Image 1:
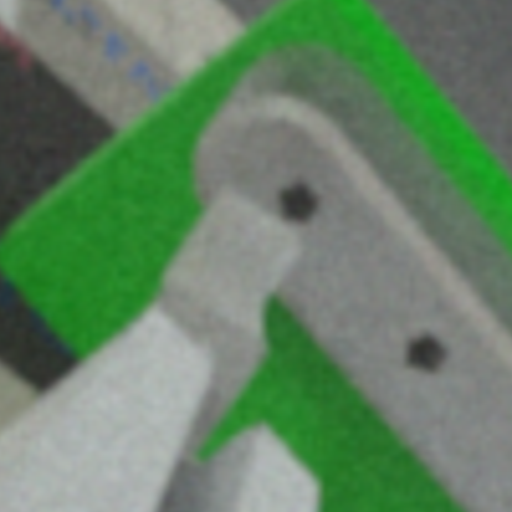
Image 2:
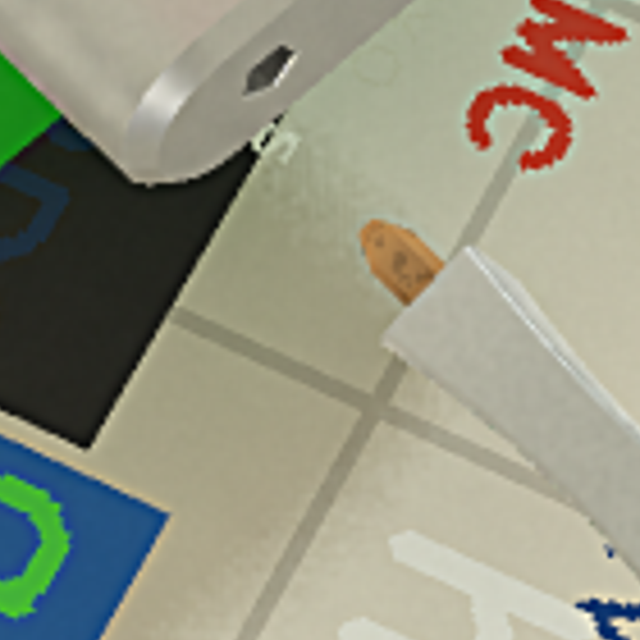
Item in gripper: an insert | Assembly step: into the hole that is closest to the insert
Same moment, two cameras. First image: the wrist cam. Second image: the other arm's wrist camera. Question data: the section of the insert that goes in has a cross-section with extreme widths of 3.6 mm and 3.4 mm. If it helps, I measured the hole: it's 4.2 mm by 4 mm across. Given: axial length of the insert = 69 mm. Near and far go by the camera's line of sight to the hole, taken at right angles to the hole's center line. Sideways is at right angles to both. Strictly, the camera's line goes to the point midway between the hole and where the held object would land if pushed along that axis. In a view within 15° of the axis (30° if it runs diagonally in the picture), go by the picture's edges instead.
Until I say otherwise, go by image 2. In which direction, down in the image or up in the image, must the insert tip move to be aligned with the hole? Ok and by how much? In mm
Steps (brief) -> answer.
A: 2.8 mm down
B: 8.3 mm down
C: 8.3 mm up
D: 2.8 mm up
Tip at [368, 229], hole at [269, 71]
Gap along the axis ≈ 11.1 mm
Pushed straight in, it lands at [245, 110]
Its miss has a component of 44.9 px down in the image
Scale that way ≈ 16.21 px/mm
Offset = 44.9 / 16.21 = 2.8 mm
=> D
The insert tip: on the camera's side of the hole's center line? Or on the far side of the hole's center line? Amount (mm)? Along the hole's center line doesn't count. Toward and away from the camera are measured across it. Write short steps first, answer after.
Image 2: tip at [368, 229], hole at [269, 71]
Image 1: tip at [243, 237], hole at [297, 204]
Let g be the gap along the axis, d the offset away from image 2's camera, and s the offset downward in image 2
s ≈ 2.8 mm
In image 2 it looks 10.8 mm out along the axis: 0.92 g + 0.39 d = 10.8
In image 1 it looks 4.3 mm out along the axis: 0.32 g + 0.92 d - 0.23 s = 4.3
Solving: g = 11.1 mm, d = 1.5 mm
=> Far side, 1.5 mm
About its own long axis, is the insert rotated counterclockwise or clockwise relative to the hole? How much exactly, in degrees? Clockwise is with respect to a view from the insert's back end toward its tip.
Can't tell exactly from this view: probably between 4° counterclockwise and 36° counterclockwise. A closer look or another angle would help.
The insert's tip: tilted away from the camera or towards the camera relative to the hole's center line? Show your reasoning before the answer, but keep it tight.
If it were straight, the insert would be seen about 69° from end-on
It's seen about 65° from end-on
Its back end leans 69 - 65 = 4° towards the camera, so its tip points away from the camera
=> Away
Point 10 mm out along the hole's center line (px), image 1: [282, 239]
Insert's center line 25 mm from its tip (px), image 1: [203, 322]
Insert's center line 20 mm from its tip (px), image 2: [585, 444]
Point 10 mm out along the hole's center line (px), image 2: [380, 177]
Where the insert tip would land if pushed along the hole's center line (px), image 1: [262, 199]
